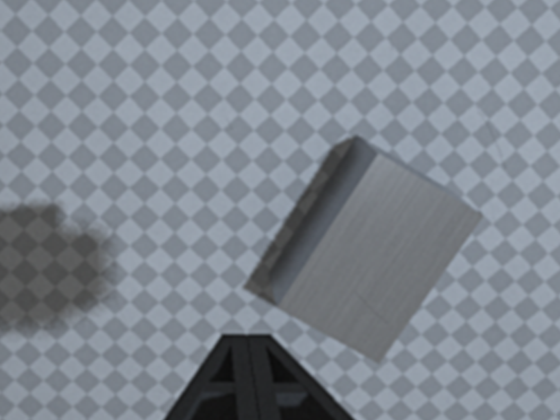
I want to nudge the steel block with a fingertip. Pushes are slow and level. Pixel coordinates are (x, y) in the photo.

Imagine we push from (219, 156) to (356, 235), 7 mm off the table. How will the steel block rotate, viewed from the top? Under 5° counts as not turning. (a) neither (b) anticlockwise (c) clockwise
a

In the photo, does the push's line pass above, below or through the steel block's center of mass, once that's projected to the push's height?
Through it

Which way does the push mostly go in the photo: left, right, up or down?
right
